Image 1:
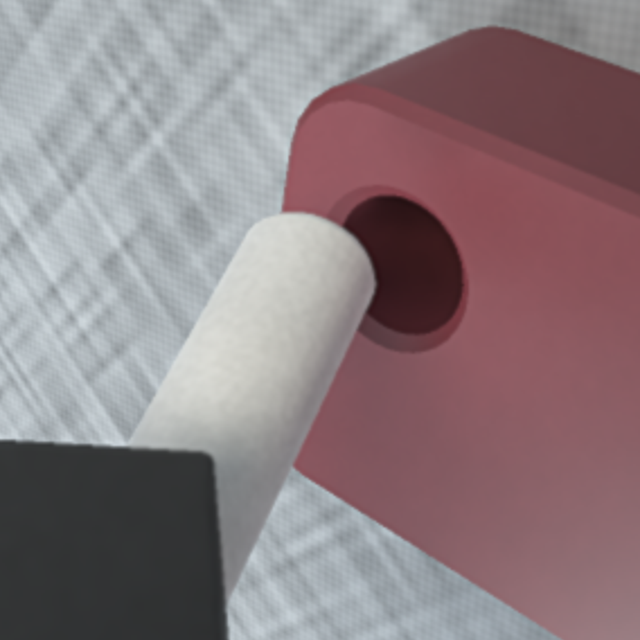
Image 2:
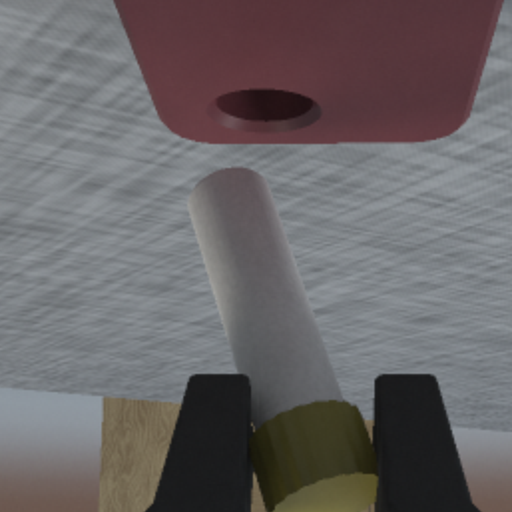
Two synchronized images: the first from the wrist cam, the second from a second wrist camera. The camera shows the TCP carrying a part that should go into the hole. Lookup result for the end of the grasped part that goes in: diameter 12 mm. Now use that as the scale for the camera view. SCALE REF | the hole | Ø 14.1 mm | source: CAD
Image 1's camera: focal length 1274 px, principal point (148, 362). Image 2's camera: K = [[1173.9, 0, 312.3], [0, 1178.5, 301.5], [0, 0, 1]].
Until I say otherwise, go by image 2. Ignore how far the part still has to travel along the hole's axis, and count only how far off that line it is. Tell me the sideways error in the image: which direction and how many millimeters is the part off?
Left, 5.2 mm
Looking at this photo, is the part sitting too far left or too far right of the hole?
It's sitting too far left.
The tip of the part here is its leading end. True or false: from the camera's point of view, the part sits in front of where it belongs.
False
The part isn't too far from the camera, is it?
Yes, it is.
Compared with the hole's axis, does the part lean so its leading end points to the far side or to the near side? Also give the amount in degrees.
20° to the far side
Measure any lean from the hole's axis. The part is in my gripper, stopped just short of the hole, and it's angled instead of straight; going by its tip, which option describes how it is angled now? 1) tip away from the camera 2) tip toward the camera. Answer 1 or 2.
1
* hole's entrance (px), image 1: (390, 270)
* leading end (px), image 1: (312, 259)
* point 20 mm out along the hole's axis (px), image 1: (252, 351)
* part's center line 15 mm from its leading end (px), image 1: (245, 387)
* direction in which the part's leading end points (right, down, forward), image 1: [0.42, -0.72, 0.54]
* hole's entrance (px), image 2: (264, 112)
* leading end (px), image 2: (226, 192)
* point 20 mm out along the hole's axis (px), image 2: (262, 245)
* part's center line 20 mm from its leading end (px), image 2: (263, 305)
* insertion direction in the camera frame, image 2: [0.00, -0.98, 0.22]
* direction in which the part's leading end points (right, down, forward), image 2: [-0.29, -0.81, 0.51]
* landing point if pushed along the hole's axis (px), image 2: (228, 115)
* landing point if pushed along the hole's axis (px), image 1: (391, 216)
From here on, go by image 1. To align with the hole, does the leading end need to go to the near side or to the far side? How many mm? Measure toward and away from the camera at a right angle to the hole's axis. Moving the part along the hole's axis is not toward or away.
3.3 mm to the far side
